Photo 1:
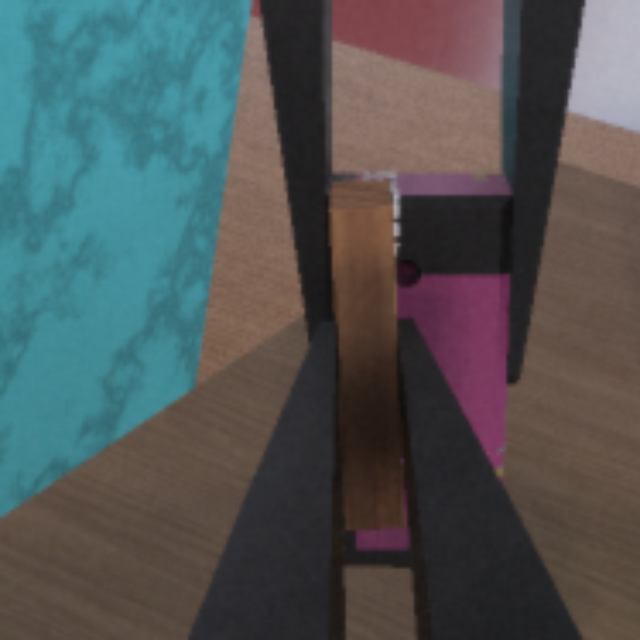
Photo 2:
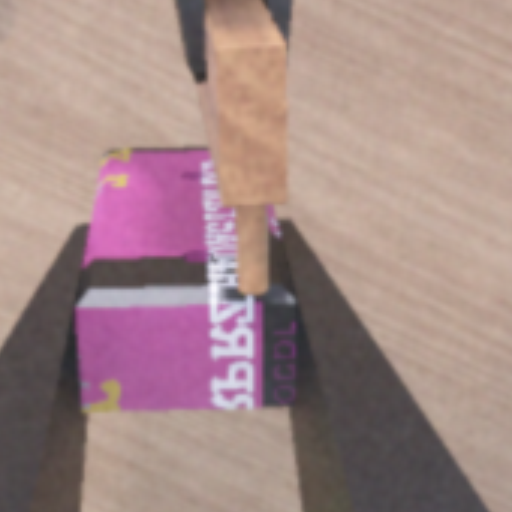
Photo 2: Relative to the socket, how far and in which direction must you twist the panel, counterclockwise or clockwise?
Twist it 2° clockwise.
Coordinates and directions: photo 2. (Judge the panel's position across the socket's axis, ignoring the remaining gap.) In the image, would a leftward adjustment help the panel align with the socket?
Yes
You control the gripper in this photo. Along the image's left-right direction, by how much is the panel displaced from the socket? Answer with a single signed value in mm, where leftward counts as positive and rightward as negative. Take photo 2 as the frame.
-6.9 mm
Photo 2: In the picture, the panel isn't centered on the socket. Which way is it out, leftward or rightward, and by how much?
Rightward, 6.9 mm
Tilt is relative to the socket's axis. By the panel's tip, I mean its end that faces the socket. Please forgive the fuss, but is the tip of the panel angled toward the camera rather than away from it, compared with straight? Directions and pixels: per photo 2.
No
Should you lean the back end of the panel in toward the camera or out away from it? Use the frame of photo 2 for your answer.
away
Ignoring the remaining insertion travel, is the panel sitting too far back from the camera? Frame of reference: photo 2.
No.
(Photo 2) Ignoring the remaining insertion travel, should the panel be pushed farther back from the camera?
Yes.
